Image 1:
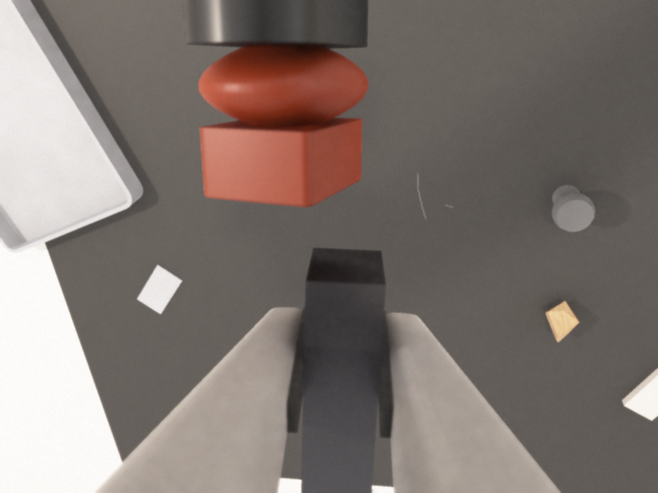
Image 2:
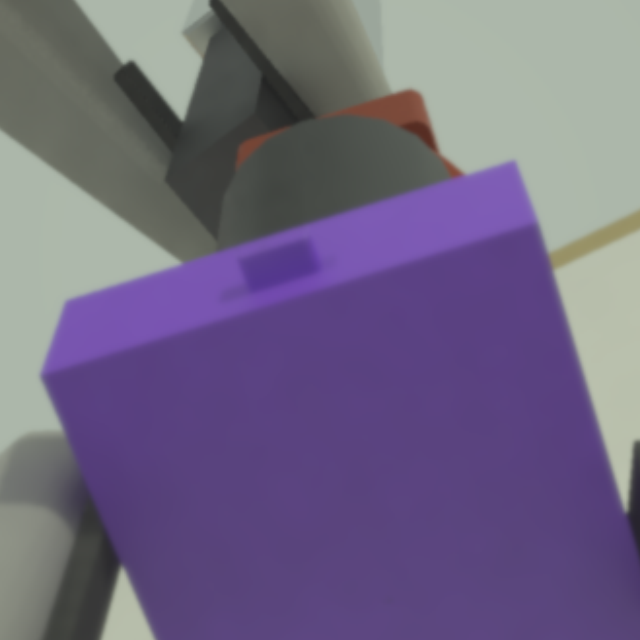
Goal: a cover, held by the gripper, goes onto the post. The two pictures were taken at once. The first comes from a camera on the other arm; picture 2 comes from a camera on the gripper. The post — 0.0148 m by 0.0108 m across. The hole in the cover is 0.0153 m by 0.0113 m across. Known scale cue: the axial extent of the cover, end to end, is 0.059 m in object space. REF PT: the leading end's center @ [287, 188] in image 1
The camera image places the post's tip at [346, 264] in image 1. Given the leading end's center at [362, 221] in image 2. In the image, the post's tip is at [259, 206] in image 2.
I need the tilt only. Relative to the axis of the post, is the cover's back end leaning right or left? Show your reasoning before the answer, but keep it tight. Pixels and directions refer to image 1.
Leading end at [287, 188]
20 mm back along its center line: [284, 44]
If it were straight, that would be at [289, 44]
The difference has a component of 5.3 px left
At about 7.3 px/mm, that's 5.3 / 7.3 = 0.7 mm
Its back end leans asin(0.7 / 20) = 2° that way, so its leading end points right
Answer: left
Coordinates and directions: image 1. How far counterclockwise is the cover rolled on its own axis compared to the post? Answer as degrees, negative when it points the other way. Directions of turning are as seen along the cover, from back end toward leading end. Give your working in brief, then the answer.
Across its leading end, its midline runs from [239, 184] to [339, 192]
Matched to the post, that would run from [232, 187] to [343, 188]
So it's rolled about 20° clockwise
Answer: -20
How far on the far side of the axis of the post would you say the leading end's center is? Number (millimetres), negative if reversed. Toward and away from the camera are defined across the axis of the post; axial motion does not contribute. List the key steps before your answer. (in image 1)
Image 1: leading end at [287, 188], post at [346, 264]
Image 2: leading end at [362, 221], post at [259, 206]
Let g be the gap along the axis, d the offset away from image 1's camera, and s the offset to the right in image 1
s ≈ -8.9 mm
In image 1 it looks 10.9 mm out along the axis: 0.94 g + 0.33 d + 0.02 s = 10.9
In image 2 it looks 9.0 mm across the axis (right is positive): 0.77 d - 0.64 s = 9.0
Solving: g = 10.3 mm, d = 4.3 mm
Answer: 4.3
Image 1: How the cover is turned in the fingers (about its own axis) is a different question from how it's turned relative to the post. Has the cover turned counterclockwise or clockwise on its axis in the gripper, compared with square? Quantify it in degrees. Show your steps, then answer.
Across its leading end, its midline runs from [239, 184] to [339, 192]
Square in the fingers, that would run from [250, 181] to [330, 195]
So it's rolled about 19° counterclockwise
Answer: counterclockwise, 19°
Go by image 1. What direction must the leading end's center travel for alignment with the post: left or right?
right
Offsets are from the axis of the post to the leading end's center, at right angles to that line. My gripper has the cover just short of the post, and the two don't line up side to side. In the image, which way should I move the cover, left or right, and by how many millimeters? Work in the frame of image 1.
Right, 8.9 mm
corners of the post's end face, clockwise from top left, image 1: [313, 247], [381, 250], [385, 285], [305, 281]
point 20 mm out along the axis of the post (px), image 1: [352, 126]
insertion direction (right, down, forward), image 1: [-0.03, 0.95, 0.31]
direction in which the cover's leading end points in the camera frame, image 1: [0.00, 0.95, 0.30]
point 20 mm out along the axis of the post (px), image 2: [245, 294]
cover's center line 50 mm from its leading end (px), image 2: [389, 522]
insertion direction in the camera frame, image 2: [0.02, -0.39, 0.92]
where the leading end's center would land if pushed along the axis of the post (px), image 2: [362, 181]
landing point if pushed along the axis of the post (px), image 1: [287, 253]
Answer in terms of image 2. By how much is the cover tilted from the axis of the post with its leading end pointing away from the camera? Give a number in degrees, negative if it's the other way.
1
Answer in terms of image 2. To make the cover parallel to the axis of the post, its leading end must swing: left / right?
right
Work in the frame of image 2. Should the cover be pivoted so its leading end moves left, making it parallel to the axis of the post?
no
